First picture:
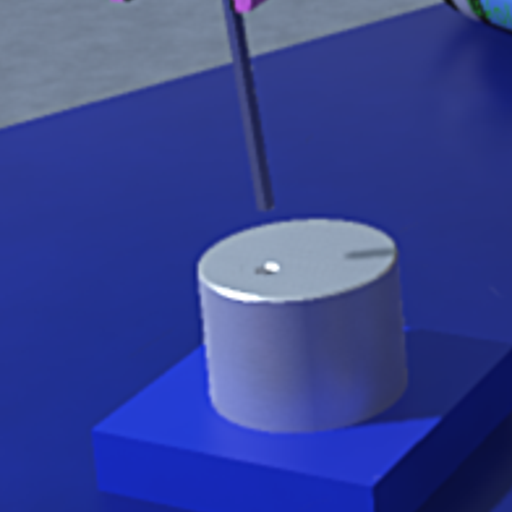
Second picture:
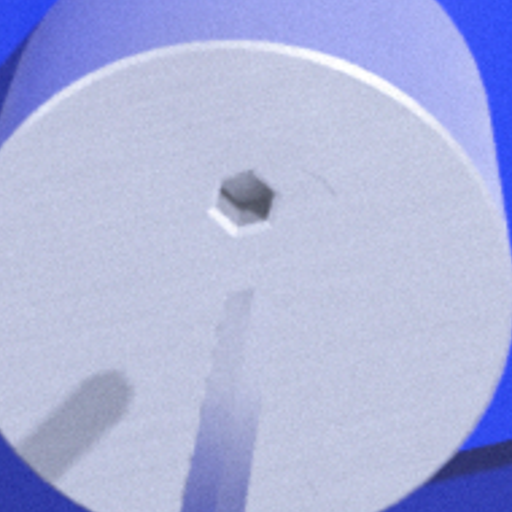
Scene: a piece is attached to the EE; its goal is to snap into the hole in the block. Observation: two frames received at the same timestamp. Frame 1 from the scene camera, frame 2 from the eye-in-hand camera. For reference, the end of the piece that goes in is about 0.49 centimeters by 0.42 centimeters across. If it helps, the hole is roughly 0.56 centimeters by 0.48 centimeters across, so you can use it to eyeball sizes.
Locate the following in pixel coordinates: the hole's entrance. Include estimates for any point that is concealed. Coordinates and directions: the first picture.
[266, 269]
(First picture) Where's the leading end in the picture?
[266, 207]
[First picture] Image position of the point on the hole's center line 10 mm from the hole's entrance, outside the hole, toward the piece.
[262, 232]
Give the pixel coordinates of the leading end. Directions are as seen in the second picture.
[247, 312]
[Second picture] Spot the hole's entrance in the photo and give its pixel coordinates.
[244, 203]
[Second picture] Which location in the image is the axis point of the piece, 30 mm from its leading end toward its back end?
[219, 464]
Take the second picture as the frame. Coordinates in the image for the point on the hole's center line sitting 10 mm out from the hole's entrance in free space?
[240, 252]
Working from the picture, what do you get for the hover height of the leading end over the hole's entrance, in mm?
15.7 mm
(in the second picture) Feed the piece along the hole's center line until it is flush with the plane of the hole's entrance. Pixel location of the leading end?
[254, 231]
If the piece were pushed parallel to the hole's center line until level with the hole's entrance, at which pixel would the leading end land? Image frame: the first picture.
[271, 265]
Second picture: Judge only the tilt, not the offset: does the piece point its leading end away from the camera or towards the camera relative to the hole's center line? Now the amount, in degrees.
Away, 6 degrees
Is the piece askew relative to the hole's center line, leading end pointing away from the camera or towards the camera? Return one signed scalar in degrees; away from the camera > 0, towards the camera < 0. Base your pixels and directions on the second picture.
6
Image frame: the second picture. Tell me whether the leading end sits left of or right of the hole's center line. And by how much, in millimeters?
Right, 1.1 mm
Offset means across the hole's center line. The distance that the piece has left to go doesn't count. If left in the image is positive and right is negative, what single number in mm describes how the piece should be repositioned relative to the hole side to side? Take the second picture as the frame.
+1.1 mm
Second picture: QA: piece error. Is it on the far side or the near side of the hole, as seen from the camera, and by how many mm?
Far side, 2.7 mm
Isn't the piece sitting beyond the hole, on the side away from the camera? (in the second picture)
Yes
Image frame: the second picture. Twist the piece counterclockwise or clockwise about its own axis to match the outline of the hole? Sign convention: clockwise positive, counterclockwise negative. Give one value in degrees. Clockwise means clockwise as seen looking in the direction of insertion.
0
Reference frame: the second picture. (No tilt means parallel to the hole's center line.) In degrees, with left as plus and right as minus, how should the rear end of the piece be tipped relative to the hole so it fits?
-2°
